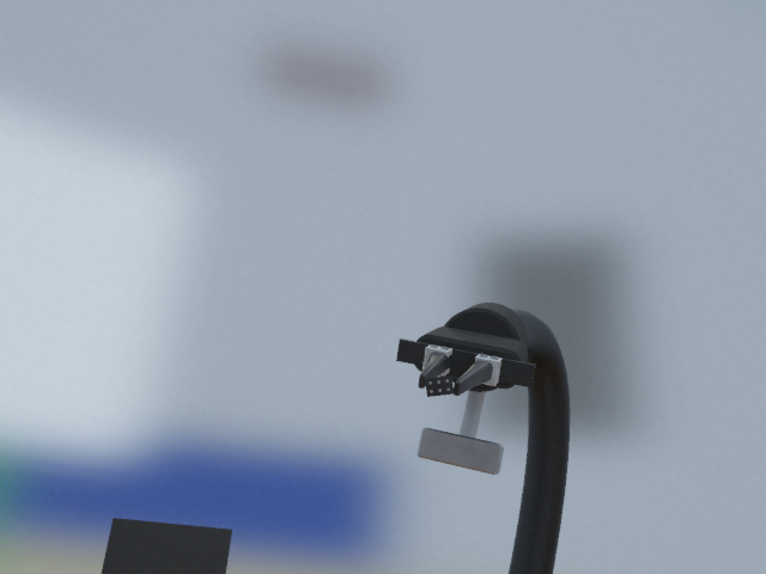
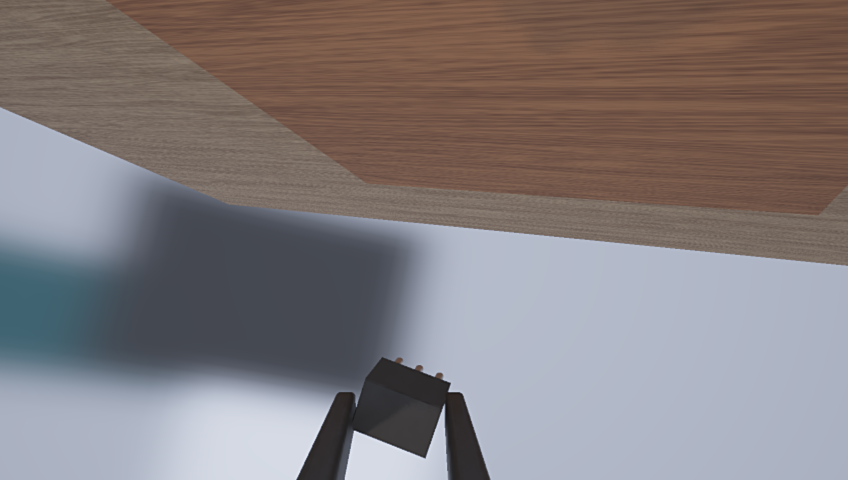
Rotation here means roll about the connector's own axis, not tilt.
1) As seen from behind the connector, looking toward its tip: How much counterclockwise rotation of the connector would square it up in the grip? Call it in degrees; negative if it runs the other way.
18.0

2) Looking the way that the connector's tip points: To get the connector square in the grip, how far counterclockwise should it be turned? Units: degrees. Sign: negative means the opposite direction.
18.0
